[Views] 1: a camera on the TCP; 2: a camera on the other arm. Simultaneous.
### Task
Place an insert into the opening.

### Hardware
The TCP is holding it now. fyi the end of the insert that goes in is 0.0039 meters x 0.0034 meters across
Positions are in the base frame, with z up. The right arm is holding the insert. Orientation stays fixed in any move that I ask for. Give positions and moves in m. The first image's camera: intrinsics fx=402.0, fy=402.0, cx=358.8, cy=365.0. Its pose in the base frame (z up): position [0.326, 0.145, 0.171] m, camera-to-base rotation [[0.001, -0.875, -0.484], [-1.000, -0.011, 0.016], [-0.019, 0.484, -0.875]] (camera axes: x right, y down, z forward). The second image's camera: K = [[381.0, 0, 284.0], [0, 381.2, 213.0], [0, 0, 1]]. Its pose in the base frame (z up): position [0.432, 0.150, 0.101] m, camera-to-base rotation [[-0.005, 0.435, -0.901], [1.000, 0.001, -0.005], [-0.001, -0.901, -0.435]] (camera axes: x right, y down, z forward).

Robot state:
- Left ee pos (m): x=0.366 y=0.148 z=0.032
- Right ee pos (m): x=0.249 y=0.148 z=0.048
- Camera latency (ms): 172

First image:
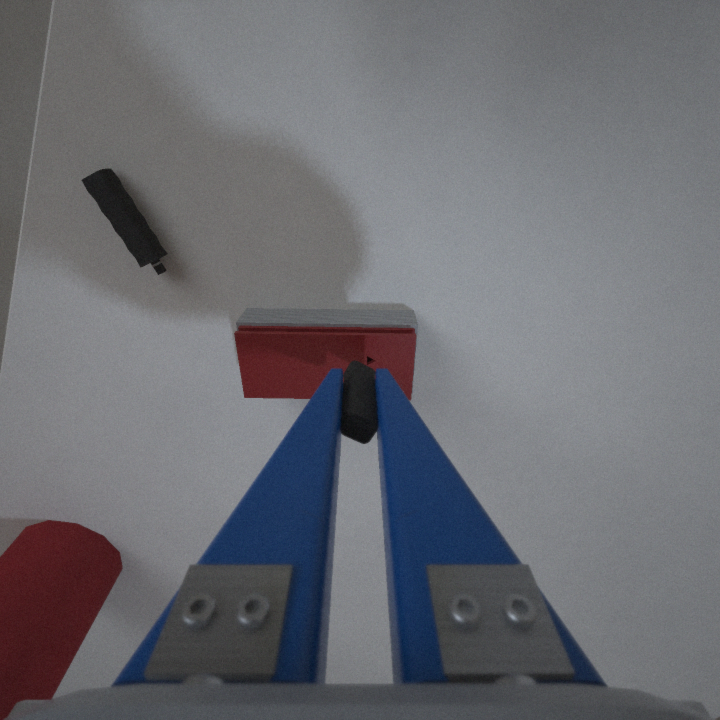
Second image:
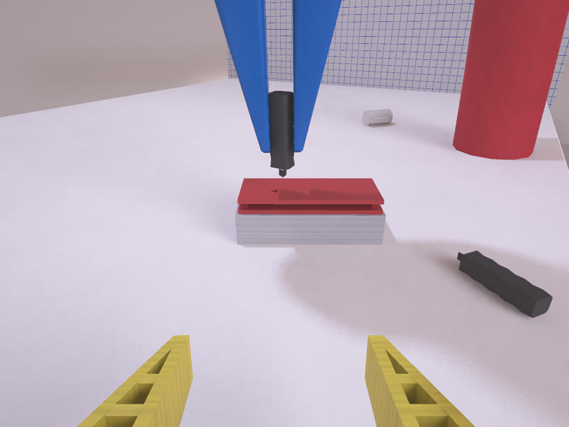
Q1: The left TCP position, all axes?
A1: x=0.366 y=0.148 z=0.032

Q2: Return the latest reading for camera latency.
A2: 172 ms
